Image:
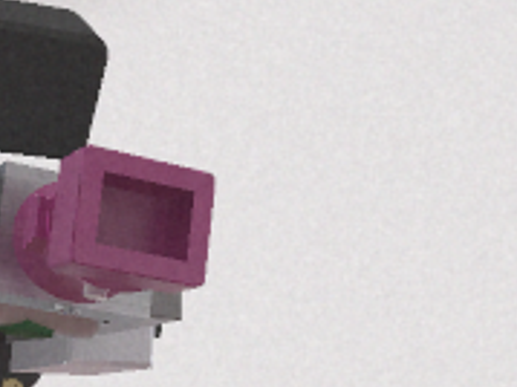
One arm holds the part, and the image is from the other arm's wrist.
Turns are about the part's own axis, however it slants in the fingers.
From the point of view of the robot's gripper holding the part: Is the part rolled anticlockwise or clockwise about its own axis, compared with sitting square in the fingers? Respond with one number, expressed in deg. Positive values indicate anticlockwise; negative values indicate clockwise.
+5.7
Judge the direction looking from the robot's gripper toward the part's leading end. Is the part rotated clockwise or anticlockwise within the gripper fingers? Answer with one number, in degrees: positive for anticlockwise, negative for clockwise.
+5.7
